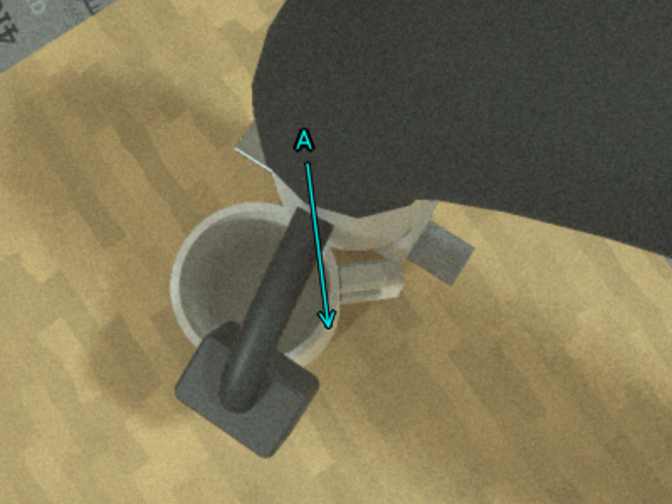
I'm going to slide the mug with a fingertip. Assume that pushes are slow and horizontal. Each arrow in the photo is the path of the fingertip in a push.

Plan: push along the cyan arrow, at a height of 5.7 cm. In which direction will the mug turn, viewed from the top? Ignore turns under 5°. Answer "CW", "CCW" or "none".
CW

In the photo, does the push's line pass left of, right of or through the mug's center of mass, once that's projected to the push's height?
Right of it

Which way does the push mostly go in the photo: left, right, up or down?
down

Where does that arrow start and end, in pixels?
From (307, 163) to (328, 326)
